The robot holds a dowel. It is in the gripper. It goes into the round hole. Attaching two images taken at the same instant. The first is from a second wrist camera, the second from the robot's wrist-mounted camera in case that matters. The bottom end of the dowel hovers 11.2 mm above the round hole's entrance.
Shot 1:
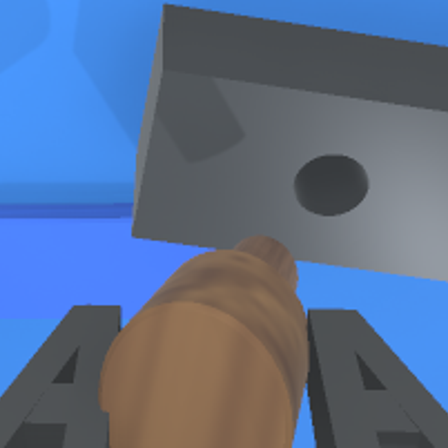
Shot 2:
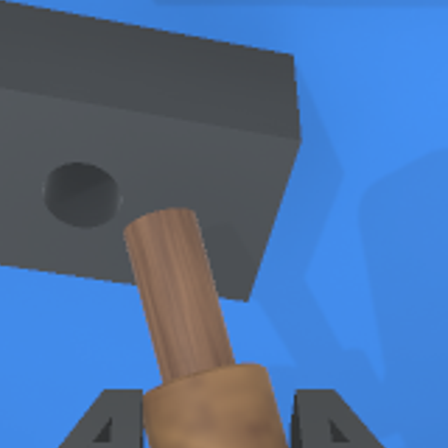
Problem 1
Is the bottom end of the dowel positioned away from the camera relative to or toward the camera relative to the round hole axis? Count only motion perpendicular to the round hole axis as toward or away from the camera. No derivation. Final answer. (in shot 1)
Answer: away
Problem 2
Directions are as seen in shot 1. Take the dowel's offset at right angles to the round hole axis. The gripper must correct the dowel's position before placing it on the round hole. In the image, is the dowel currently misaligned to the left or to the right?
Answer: To the left
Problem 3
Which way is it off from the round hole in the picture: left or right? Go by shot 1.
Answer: Left
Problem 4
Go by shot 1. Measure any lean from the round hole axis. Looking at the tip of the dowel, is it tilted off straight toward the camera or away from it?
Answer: Away
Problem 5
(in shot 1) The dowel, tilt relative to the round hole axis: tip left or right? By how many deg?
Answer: right, 9°
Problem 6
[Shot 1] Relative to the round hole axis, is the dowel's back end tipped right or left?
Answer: left
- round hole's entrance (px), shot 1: (331, 185)
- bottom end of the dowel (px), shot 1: (262, 273)
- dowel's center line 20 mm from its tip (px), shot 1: (232, 330)
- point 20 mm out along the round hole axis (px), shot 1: (368, 303)
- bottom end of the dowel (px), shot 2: (159, 225)
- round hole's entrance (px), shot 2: (81, 196)
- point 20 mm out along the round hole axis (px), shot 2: (67, 300)
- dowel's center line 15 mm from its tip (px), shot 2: (190, 340)
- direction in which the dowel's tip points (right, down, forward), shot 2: [-0.25, -0.96, 0.11]
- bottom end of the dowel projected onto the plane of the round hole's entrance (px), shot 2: (162, 169)
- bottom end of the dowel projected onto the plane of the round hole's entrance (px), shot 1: (252, 211)
